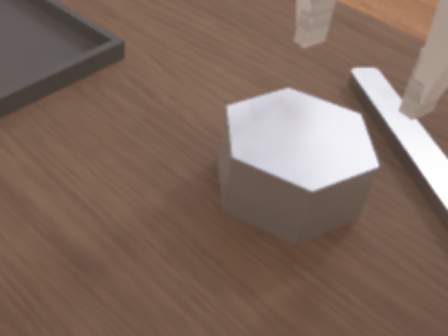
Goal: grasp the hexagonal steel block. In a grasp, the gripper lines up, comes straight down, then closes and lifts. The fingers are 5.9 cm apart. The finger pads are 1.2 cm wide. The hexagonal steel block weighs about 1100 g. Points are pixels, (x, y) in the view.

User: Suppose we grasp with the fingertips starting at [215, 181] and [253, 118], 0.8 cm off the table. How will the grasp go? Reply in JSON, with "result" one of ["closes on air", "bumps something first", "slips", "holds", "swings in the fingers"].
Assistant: {"result": "bumps something first"}
